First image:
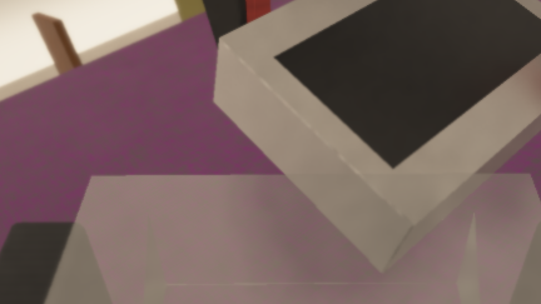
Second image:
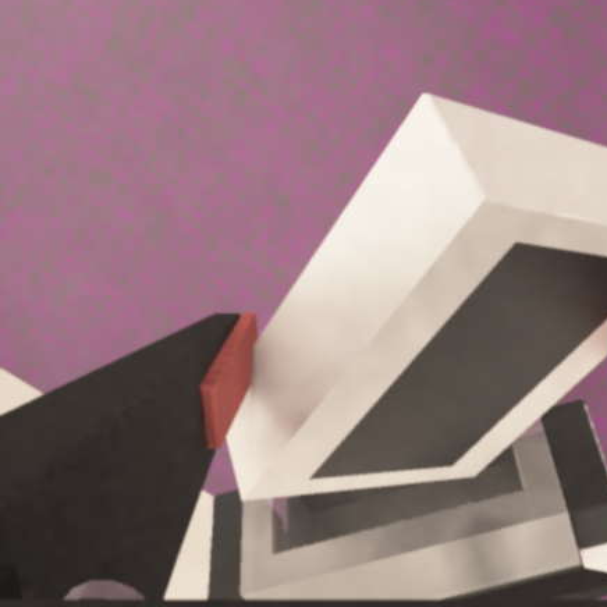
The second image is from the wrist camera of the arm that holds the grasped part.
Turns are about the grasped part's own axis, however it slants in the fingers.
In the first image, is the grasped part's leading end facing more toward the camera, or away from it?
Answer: Toward
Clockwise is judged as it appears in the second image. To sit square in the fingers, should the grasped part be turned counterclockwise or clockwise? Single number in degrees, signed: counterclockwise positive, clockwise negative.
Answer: -25
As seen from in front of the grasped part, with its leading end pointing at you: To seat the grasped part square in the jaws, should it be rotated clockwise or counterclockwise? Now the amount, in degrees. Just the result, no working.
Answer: 25° counterclockwise
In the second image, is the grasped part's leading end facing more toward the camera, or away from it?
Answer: Away
